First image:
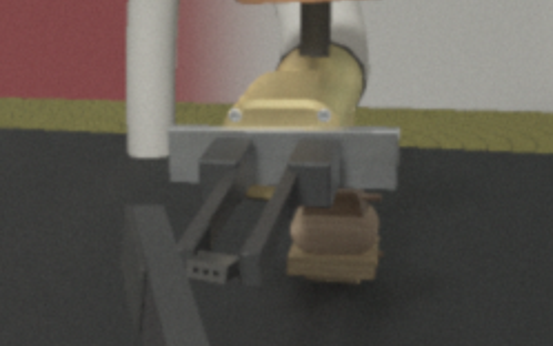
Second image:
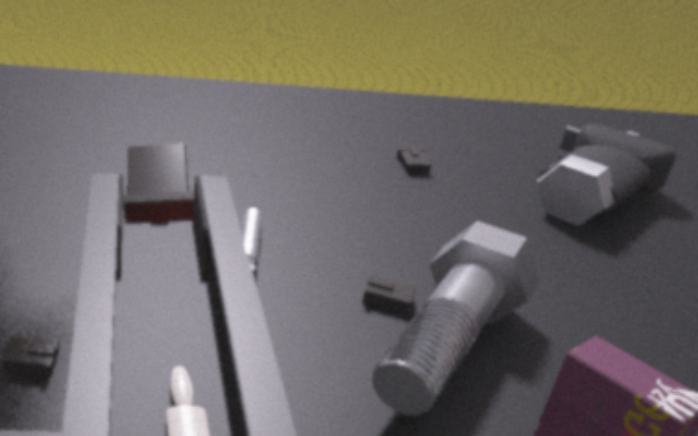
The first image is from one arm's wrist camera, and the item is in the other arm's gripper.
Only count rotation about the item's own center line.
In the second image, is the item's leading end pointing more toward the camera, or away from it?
away

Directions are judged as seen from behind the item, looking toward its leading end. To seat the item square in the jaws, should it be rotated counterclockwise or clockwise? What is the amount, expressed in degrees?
6 degrees clockwise
